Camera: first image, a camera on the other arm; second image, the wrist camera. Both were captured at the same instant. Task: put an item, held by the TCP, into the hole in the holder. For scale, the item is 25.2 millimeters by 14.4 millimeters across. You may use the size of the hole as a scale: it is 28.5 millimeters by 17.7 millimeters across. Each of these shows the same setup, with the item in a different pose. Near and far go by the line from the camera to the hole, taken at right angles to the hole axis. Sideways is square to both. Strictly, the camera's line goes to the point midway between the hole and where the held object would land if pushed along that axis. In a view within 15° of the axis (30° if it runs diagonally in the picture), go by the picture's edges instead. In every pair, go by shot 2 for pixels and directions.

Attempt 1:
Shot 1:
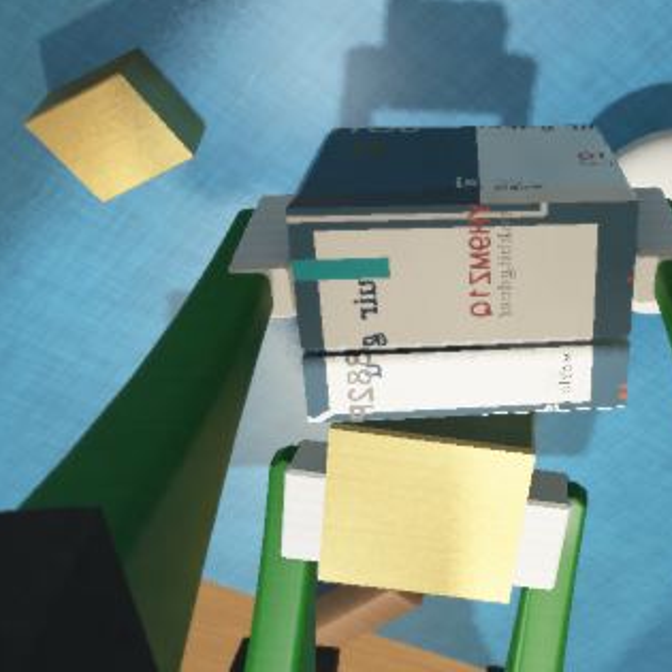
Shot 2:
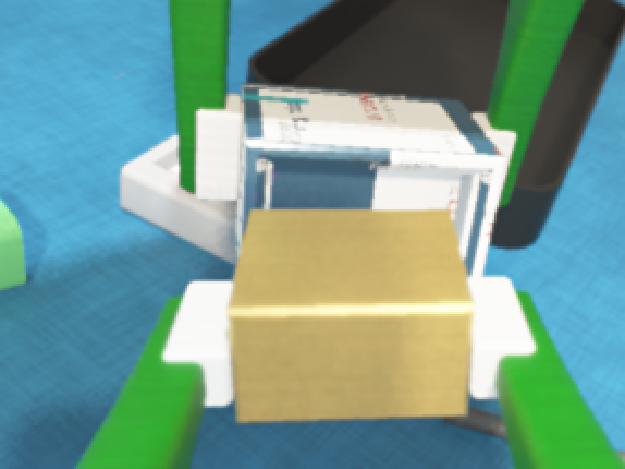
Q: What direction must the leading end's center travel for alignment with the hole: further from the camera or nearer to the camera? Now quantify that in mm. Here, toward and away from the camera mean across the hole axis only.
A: further, 1 mm

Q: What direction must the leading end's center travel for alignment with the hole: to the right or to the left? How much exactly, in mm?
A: right, 4 mm

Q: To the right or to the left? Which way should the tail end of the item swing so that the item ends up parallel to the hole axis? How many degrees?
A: right, 7°

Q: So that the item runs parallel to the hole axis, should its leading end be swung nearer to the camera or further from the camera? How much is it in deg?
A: nearer, 3°

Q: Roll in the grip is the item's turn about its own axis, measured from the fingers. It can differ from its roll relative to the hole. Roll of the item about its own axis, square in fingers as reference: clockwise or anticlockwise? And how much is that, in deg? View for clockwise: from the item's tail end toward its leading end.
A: 0°

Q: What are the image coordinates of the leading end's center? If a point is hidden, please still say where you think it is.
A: [352, 257]

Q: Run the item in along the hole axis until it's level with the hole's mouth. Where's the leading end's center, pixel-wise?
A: [345, 233]

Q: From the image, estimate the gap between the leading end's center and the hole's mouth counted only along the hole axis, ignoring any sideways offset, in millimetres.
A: 7 mm

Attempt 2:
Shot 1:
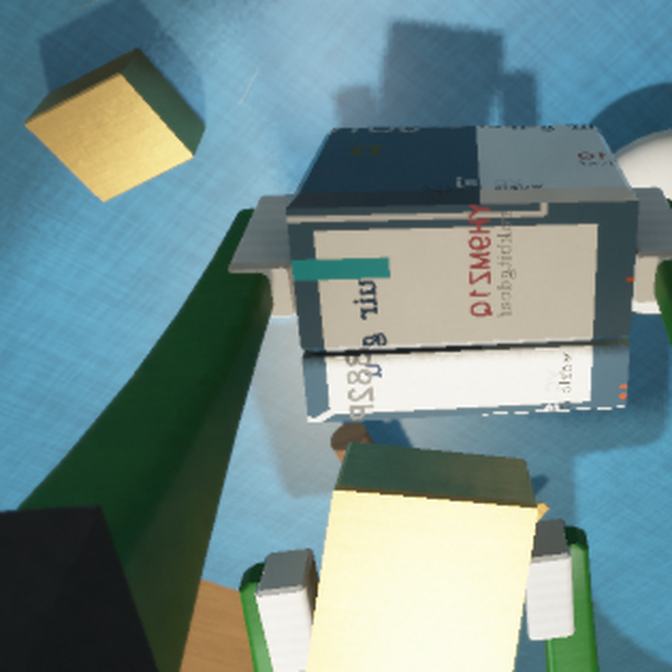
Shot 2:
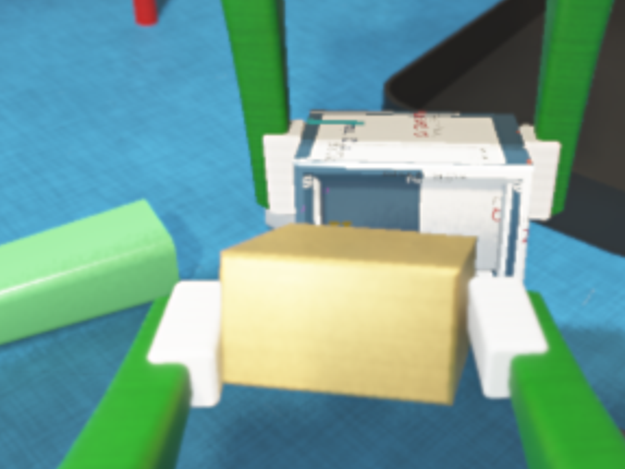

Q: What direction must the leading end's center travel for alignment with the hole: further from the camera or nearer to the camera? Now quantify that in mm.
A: further, 2 mm

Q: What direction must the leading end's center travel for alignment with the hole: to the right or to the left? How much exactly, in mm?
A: right, 4 mm

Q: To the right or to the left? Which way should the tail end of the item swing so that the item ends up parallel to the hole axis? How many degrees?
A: right, 10°

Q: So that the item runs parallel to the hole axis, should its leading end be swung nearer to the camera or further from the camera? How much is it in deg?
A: nearer, 18°

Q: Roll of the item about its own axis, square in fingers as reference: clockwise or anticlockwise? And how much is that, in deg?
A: clockwise, 3°

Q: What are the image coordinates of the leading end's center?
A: [381, 281]

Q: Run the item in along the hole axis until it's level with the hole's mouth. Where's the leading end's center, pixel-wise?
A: [384, 229]

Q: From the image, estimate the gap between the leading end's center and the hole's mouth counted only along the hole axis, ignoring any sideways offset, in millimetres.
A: 16 mm

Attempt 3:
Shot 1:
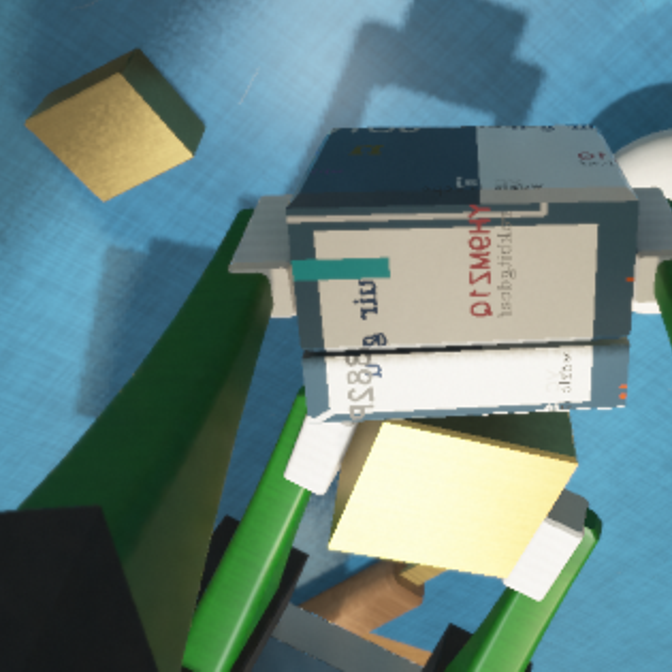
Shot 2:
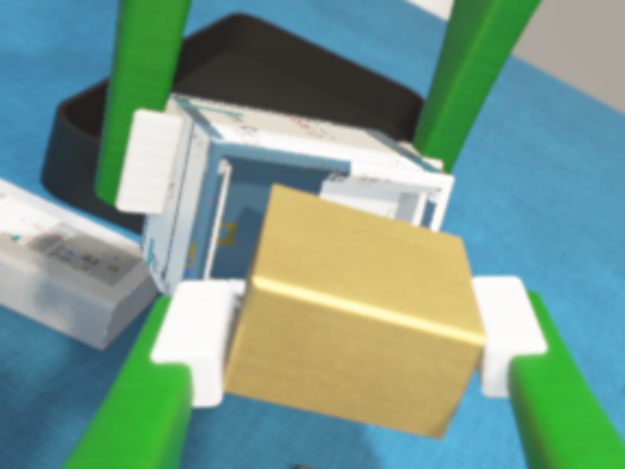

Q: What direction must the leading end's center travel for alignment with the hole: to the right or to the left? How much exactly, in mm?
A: left, 2 mm

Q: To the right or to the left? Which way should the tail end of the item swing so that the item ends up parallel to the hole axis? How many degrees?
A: right, 19°

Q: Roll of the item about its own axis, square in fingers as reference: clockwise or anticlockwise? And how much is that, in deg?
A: clockwise, 18°

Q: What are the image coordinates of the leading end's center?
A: [353, 257]

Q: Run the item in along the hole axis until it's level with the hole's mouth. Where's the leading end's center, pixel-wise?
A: [336, 241]

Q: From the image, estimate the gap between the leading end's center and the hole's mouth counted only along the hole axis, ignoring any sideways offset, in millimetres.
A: 6 mm

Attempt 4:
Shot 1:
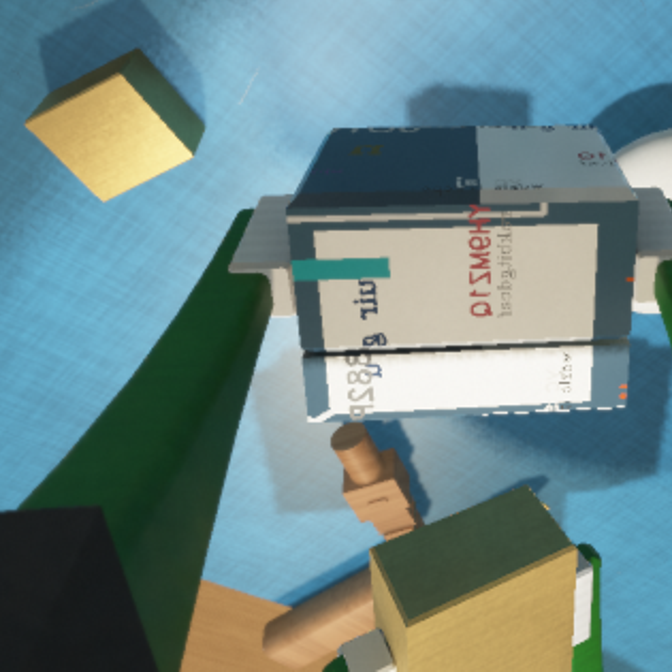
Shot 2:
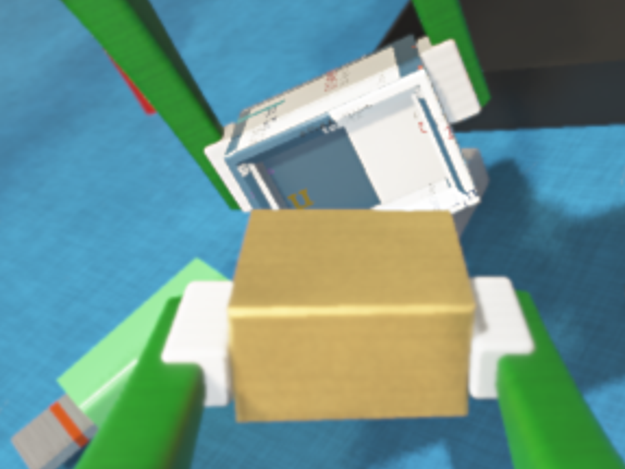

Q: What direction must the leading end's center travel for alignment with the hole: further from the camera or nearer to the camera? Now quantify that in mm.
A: further, 1 mm

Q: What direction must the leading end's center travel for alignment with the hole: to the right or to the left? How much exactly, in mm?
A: right, 1 mm

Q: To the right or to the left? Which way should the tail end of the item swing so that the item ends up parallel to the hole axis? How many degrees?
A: 0°

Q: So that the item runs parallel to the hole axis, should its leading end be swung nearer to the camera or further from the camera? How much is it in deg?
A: 0°

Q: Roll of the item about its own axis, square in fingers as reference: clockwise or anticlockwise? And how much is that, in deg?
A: 0°

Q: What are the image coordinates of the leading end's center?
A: [352, 257]

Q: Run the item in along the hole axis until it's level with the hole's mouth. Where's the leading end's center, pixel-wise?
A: [351, 173]

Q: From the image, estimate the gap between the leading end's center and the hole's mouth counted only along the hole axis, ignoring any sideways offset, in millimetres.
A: 30 mm

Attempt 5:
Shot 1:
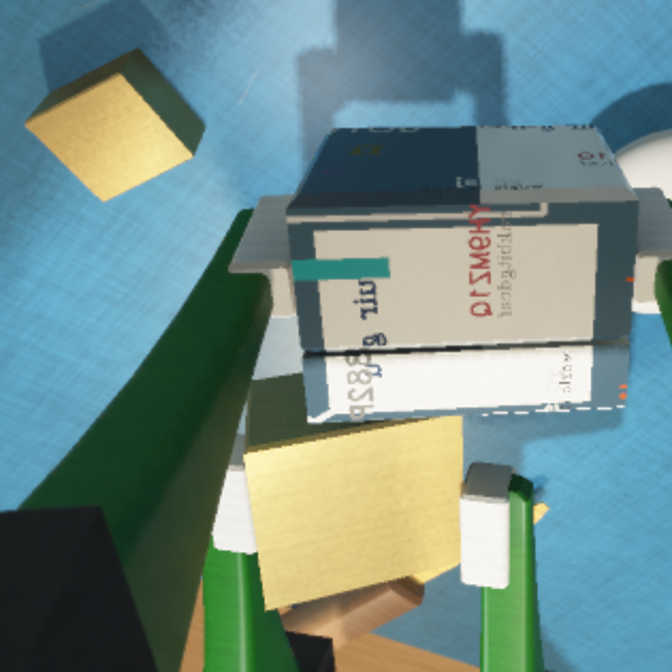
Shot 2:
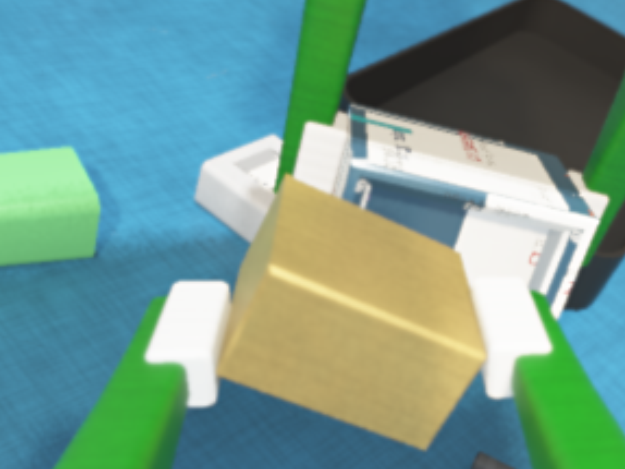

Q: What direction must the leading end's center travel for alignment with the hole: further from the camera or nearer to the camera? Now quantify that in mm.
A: further, 7 mm

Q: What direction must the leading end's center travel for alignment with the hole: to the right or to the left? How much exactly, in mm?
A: right, 13 mm

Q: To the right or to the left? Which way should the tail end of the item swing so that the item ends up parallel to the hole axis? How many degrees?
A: 0°

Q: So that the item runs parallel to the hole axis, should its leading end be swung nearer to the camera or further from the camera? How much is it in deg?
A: 0°

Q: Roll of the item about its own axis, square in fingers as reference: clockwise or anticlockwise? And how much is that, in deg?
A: clockwise, 27°

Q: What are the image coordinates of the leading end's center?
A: [351, 257]

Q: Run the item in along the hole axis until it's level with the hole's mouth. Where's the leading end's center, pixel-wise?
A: [351, 242]

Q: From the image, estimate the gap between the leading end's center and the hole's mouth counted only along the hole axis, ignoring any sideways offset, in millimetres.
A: 4 mm
